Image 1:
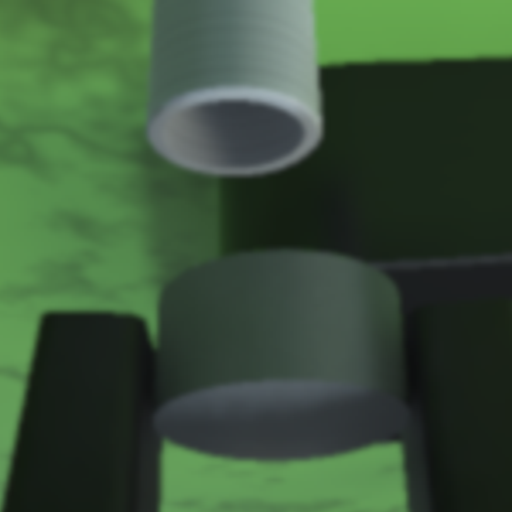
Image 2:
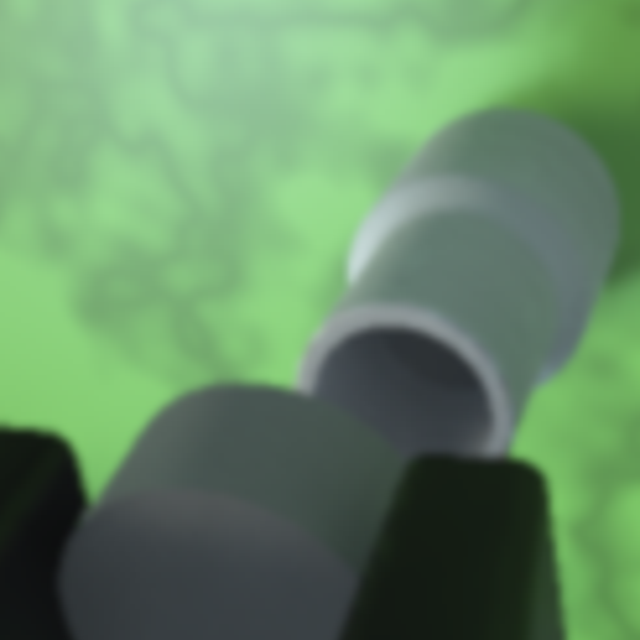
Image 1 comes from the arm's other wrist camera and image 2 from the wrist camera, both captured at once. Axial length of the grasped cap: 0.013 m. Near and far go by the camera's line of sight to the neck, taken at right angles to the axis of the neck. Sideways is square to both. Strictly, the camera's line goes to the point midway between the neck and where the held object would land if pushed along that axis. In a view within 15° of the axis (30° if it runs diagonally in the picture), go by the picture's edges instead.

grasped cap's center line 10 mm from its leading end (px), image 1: [280, 397]

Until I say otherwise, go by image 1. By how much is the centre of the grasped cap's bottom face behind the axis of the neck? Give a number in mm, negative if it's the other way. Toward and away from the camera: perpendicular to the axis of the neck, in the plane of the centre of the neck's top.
0.8

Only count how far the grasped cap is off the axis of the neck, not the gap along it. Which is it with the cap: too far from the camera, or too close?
Too far from the camera, 0.8 mm.
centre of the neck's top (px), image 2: [402, 410]
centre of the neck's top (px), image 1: [233, 136]

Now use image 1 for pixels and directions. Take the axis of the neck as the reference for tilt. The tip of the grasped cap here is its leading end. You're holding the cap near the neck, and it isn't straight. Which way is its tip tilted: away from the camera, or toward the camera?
away
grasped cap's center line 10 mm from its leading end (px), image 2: [237, 607]
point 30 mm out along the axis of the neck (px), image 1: [236, 410]
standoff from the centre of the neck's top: 18.9 mm
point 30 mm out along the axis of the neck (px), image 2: [289, 622]
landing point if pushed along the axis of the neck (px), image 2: [352, 398]
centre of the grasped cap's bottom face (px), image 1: [278, 304]

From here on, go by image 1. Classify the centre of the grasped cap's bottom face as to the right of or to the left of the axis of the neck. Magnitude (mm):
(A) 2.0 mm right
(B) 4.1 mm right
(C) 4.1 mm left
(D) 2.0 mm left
B
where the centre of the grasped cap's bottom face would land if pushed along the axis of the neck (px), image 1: [272, 138]
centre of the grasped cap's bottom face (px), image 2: [280, 519]
